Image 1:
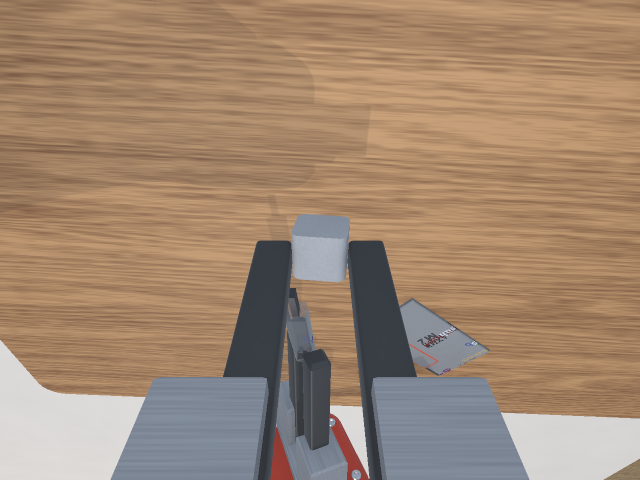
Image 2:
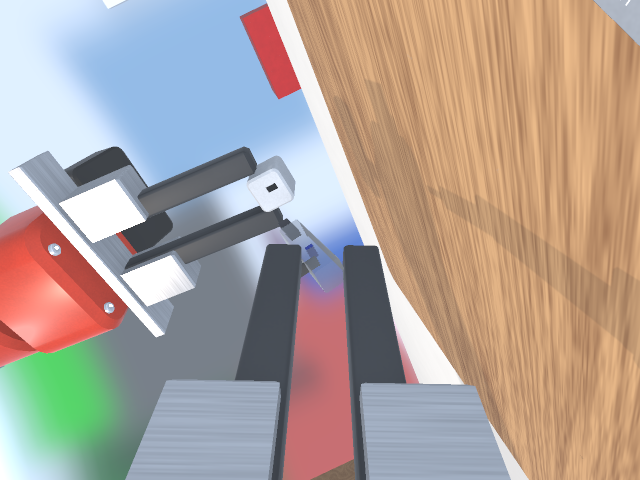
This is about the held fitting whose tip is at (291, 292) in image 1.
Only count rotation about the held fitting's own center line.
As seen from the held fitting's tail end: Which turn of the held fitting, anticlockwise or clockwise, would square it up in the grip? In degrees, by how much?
28° clockwise

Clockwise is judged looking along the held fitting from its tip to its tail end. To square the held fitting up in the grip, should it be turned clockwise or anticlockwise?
Anticlockwise

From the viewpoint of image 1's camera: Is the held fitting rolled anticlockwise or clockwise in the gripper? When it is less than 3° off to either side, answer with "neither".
Clockwise
